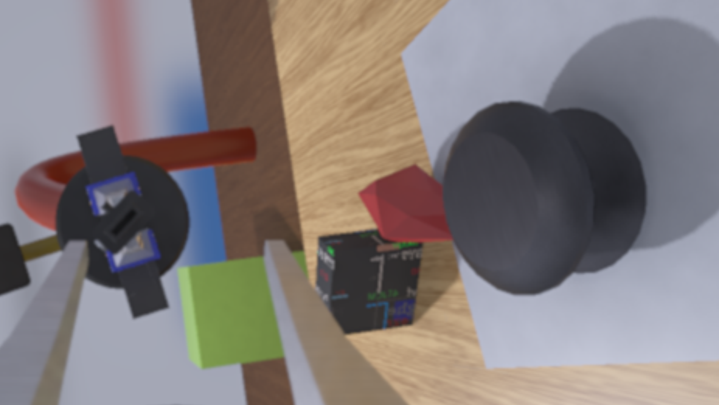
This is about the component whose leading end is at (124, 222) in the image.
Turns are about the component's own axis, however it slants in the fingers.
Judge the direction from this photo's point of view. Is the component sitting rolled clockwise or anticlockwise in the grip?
Anticlockwise
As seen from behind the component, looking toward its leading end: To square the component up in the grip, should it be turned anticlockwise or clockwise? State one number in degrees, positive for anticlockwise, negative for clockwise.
30
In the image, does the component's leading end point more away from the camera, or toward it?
Toward
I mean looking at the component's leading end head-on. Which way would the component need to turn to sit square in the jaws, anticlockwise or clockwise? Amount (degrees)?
Clockwise, 30°
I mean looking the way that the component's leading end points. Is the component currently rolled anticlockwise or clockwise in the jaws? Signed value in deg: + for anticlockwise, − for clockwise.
-30
